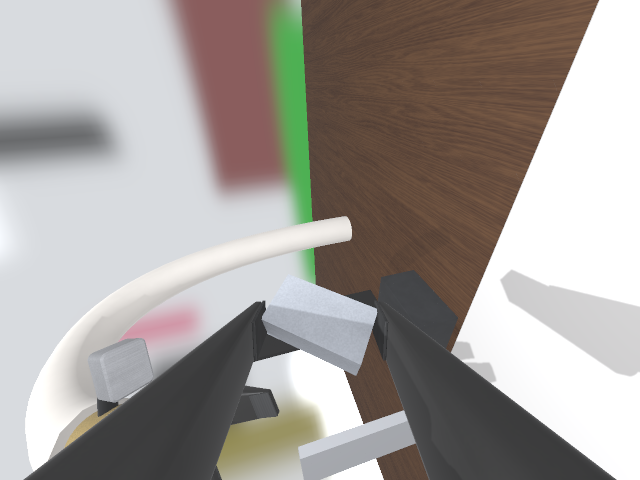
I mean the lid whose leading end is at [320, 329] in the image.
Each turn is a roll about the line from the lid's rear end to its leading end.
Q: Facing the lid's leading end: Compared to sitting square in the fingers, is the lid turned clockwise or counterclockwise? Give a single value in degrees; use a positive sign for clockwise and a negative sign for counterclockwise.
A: -24
